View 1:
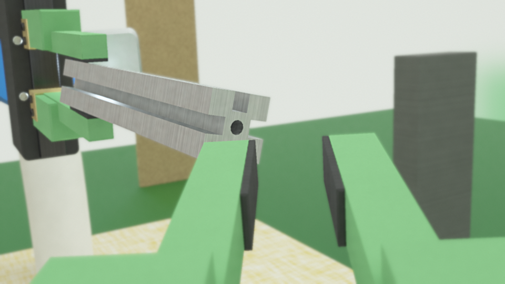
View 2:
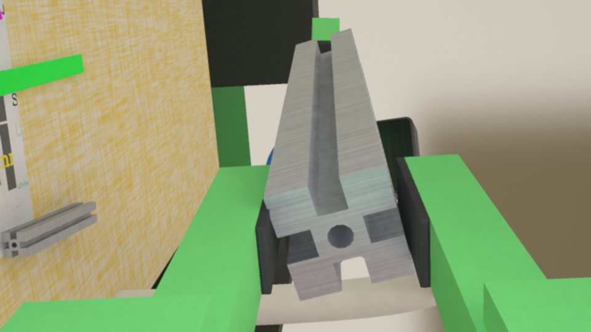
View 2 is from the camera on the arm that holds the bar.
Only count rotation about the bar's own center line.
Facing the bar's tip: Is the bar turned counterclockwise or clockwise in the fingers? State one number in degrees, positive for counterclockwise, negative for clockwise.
-13.0

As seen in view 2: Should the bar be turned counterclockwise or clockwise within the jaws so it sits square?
Clockwise

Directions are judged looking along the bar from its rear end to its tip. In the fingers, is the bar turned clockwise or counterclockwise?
Counterclockwise

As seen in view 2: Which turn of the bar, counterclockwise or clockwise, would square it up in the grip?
Clockwise
